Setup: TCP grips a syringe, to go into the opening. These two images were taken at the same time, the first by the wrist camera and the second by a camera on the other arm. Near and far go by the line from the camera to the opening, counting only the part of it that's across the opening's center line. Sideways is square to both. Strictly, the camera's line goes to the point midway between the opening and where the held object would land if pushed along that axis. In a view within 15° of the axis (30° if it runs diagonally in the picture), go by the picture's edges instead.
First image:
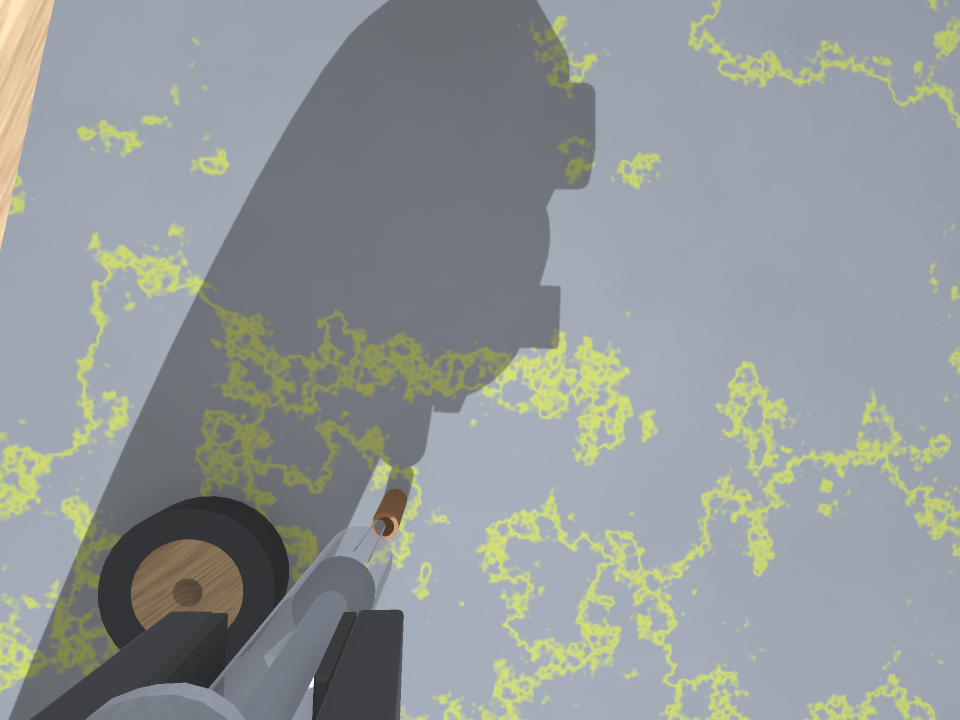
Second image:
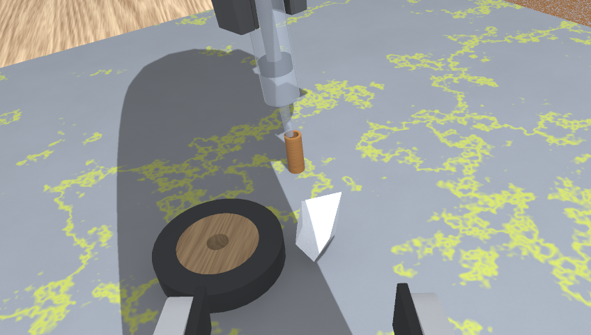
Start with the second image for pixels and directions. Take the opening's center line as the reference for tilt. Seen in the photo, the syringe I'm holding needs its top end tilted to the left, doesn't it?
No
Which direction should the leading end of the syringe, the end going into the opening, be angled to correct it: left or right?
left
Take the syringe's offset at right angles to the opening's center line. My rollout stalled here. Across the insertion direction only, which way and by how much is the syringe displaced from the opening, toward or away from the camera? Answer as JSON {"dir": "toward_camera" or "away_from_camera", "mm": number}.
{"dir": "toward_camera", "mm": 1}
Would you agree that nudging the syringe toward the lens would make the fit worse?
Yes
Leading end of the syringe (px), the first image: [379, 526]
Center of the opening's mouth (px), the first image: [384, 526]
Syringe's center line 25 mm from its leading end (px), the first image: [357, 562]
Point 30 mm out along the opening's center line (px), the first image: [362, 579]
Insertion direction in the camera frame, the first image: [-0.06, -0.02, 1.00]
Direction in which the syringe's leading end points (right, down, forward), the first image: [-0.03, 0.03, 1.00]
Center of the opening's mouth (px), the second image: [292, 134]
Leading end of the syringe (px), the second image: [289, 135]
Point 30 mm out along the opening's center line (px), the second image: [286, 85]
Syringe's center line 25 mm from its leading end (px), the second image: [281, 94]
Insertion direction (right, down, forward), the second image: [0.10, 0.79, 0.60]
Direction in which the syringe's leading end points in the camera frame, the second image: [0.16, 0.79, 0.59]
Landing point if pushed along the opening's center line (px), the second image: [289, 135]
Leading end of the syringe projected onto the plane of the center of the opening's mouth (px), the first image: [379, 525]
